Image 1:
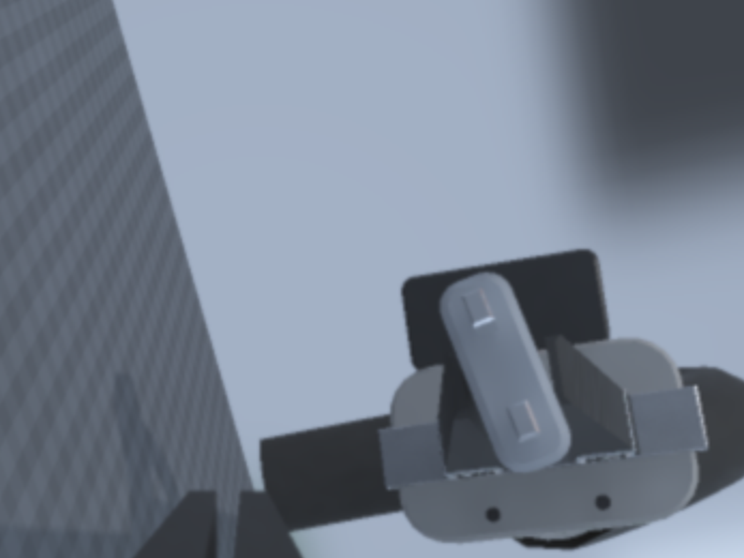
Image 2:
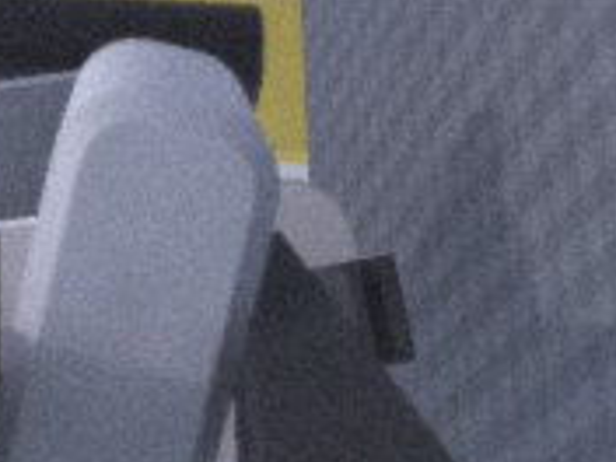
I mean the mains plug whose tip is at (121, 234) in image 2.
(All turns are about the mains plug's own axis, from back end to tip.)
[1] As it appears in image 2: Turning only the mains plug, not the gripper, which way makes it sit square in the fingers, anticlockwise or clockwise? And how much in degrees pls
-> 13° anticlockwise
